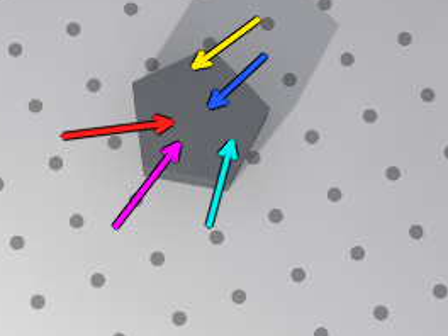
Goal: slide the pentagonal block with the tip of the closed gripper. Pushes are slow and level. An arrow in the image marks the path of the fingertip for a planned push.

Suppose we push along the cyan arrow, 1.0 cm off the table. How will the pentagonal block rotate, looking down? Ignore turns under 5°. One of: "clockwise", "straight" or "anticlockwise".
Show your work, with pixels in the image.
The push goes from (209, 225) to (231, 142).
In the image, it goes mostly up.
The center of mass is at (196, 122).
The push's line passes right of the center of mass.
Pushing up, right of the center of mass, turns it counterclockwise.
Answer: anticlockwise
